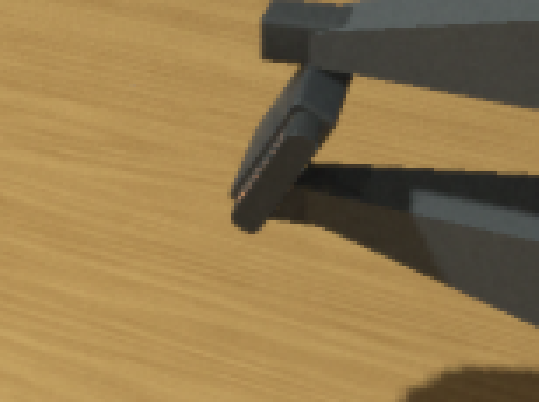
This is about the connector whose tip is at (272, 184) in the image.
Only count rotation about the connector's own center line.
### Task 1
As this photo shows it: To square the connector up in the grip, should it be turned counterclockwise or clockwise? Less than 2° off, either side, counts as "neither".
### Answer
counterclockwise
